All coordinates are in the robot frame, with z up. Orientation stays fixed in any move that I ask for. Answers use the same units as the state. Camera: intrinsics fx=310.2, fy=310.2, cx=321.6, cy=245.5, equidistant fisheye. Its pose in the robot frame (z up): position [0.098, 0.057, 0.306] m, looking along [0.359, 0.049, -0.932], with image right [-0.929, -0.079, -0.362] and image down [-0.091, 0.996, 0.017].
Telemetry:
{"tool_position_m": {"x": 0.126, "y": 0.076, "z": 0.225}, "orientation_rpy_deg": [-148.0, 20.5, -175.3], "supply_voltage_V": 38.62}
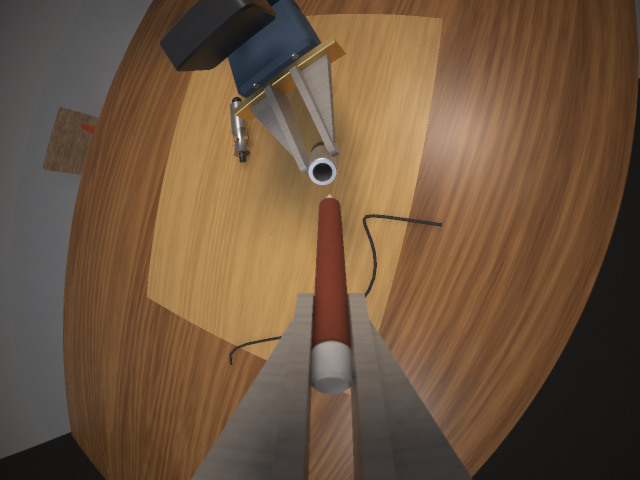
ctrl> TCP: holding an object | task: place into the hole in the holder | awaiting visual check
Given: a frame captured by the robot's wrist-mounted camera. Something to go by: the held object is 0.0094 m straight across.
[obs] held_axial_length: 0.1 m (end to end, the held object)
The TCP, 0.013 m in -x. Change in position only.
{"x": -0.013, "y": 0.000, "z": 0.000}
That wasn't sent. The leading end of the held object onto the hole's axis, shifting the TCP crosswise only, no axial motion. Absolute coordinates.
{"x": 0.129, "y": 0.075, "z": 0.227}
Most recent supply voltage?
38.62 V
